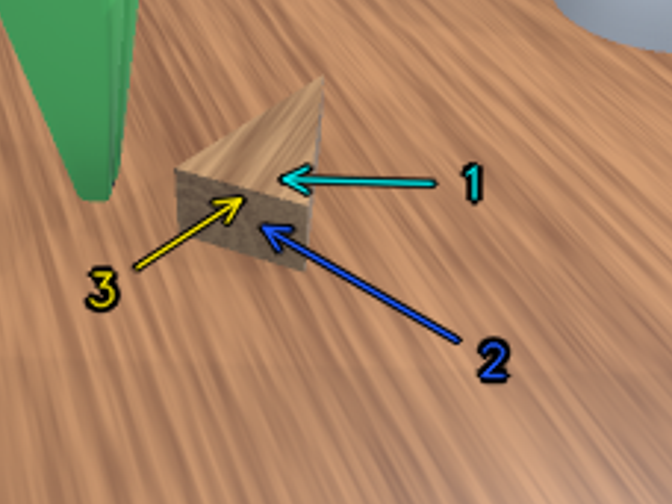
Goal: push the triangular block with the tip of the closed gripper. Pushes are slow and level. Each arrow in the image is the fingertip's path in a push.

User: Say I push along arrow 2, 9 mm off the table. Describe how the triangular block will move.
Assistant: It slides, and turns clockwise by about 30° (seen from above).
